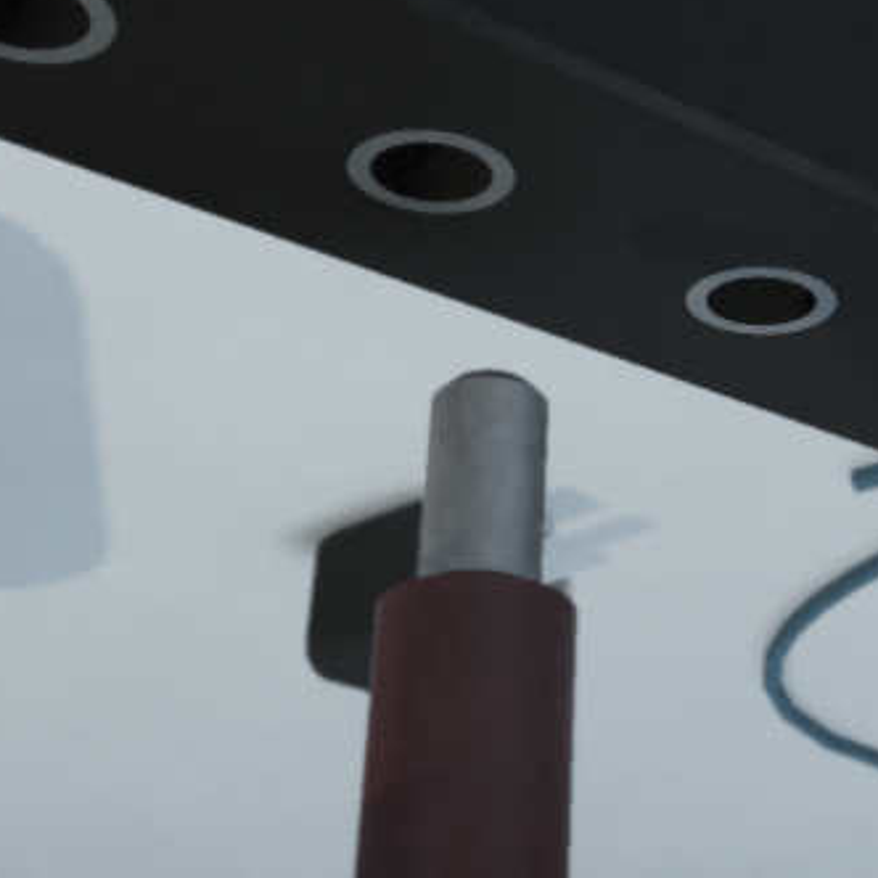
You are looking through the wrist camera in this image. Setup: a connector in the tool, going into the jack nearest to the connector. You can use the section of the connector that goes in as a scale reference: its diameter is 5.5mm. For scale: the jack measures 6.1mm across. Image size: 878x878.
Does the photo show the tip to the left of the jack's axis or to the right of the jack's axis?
right

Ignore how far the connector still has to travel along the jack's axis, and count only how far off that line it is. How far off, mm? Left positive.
-4 mm

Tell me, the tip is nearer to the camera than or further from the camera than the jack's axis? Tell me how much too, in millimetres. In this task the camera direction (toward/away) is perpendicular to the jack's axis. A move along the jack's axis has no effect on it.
0 mm

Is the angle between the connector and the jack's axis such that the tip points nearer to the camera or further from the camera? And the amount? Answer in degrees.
4° further

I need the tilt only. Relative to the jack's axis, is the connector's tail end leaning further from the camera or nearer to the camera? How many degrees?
4° nearer

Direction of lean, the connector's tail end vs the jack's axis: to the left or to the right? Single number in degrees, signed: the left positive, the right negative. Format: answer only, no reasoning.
-1
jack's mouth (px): (431, 172)
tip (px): (491, 388)
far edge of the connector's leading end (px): (488, 407)
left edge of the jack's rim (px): (369, 166)
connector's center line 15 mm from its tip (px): (472, 700)
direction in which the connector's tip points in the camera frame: [0.00, -0.83, 0.56]
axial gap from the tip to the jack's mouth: 11 mm
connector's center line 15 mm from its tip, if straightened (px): (465, 707)
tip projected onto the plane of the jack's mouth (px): (507, 182)
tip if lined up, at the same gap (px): (410, 379)
